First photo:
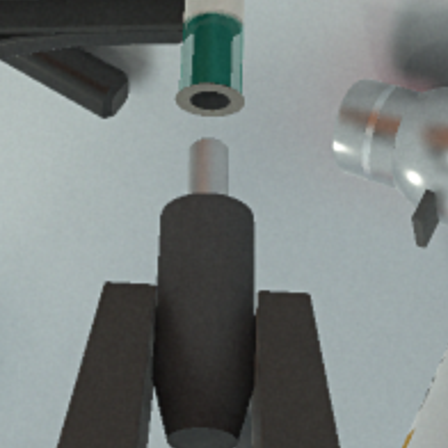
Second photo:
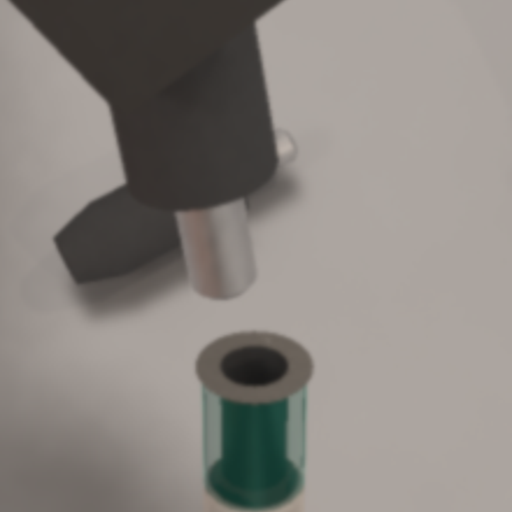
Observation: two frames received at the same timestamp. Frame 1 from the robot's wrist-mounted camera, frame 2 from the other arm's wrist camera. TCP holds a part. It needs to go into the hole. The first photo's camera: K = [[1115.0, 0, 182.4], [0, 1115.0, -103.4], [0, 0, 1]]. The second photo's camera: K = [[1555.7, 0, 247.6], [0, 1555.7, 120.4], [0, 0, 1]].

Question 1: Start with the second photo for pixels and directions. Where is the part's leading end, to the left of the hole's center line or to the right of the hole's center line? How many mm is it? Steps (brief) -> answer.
Tip at (225, 286), hole at (254, 366)
Gap along the axis ≈ 8.1 mm
Pushed straight in, it lands at (226, 367)
Its miss has a component of 28.0 px left
Scale that way ≈ 11.94 px/mm
Offset = 28.0 / 11.94 = 2.3 mm
=> 2.3 mm left
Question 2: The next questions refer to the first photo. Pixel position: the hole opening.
(210, 100)
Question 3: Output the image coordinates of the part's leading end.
(208, 146)
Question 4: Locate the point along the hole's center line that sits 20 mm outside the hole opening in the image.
(203, 237)
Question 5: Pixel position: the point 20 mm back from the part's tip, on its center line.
(205, 283)
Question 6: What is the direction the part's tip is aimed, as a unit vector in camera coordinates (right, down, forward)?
[0.04, -0.68, 0.73]
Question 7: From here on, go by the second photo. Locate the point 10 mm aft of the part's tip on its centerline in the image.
(204, 181)
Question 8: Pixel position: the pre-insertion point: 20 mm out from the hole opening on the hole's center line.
(254, 157)
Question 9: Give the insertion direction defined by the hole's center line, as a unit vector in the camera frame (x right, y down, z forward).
[0.00, 0.88, 0.47]
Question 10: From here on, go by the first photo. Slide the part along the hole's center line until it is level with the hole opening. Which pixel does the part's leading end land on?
(211, 92)
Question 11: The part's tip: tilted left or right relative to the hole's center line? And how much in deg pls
1 degree left
